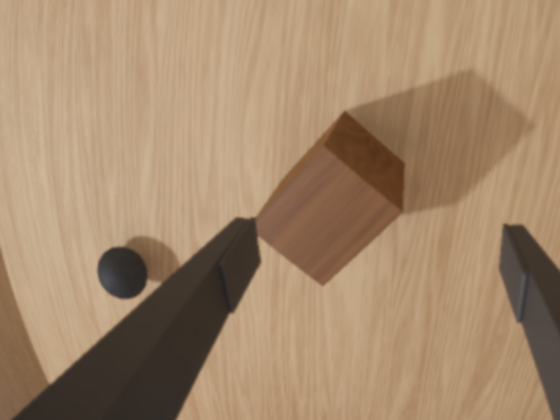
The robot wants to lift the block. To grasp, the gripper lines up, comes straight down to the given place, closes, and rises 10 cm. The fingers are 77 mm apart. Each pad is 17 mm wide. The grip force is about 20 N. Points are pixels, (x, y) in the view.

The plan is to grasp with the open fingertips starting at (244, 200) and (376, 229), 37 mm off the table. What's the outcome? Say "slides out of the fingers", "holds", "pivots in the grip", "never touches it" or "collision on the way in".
holds
